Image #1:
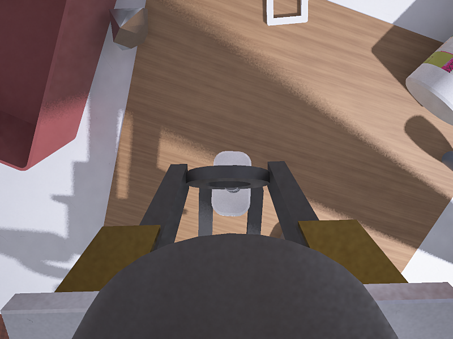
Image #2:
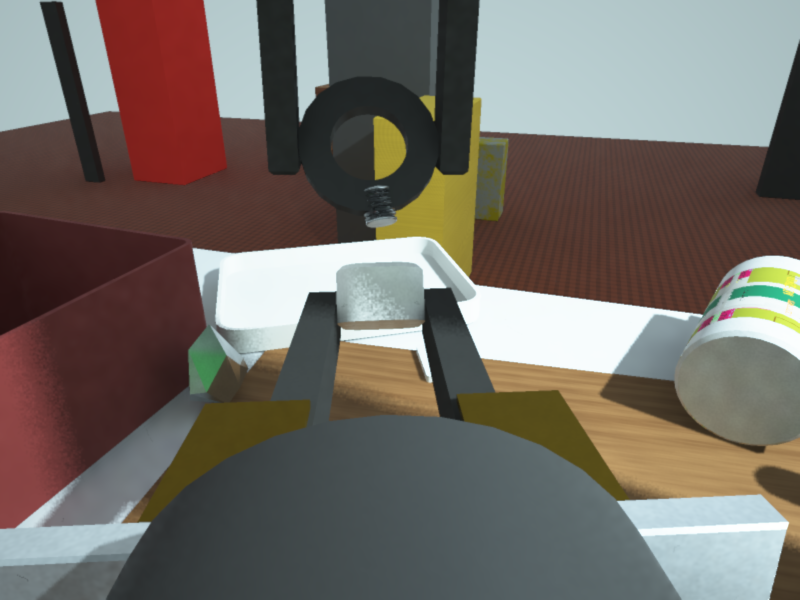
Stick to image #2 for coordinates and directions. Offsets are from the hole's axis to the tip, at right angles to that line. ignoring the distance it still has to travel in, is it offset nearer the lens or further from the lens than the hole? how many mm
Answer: nearer the lens, 1.8 mm
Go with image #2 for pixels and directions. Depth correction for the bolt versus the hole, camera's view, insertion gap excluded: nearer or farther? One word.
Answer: farther
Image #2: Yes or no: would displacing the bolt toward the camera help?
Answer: No
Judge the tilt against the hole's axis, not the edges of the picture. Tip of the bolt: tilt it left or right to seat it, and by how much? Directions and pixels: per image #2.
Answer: Left by 8°
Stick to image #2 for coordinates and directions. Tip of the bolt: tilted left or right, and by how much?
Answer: Right by 8°
